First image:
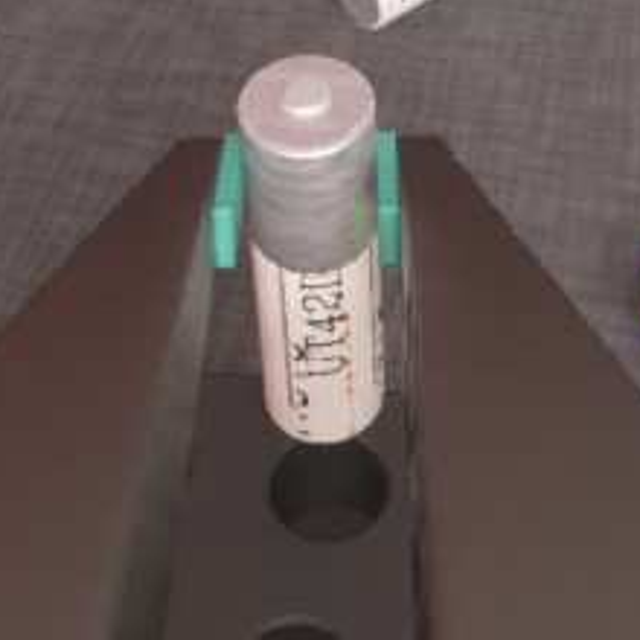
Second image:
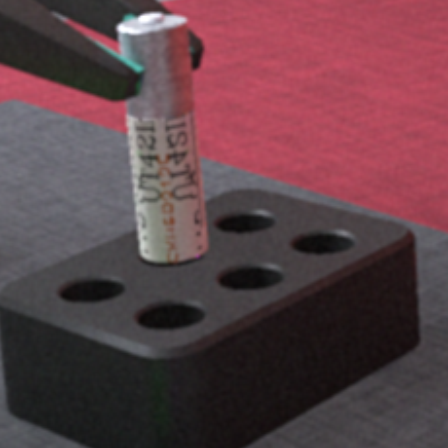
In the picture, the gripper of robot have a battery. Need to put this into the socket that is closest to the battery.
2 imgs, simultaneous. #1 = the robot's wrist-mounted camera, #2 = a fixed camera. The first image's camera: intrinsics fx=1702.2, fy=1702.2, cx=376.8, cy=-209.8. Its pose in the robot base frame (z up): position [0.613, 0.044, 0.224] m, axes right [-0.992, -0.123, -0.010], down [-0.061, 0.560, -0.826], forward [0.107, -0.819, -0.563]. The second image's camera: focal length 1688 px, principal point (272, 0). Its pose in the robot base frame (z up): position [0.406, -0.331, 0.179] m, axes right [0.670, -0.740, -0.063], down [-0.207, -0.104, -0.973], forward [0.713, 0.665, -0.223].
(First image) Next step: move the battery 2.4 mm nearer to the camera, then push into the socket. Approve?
Yes. It's already straight, so go ahead.
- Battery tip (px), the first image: (324, 391)
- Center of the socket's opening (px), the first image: (328, 482)
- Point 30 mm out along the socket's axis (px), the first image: (321, 326)
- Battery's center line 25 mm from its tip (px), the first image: (316, 257)
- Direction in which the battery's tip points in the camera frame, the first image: [0.02, 0.81, 0.59]
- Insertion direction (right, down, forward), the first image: [0.01, 0.83, 0.56]
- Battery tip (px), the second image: (174, 251)
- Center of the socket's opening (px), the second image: (171, 314)
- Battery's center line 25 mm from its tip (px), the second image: (163, 138)
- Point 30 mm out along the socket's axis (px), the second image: (160, 182)
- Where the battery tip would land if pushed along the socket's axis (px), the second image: (180, 316)
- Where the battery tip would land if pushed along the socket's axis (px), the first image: (328, 465)
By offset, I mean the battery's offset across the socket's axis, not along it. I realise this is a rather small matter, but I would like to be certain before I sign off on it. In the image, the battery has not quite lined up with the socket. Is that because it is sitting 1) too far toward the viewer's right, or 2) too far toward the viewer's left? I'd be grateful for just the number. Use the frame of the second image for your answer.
1
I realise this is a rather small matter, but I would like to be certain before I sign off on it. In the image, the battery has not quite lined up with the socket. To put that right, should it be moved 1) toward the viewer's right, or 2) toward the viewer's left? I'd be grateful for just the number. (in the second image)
2
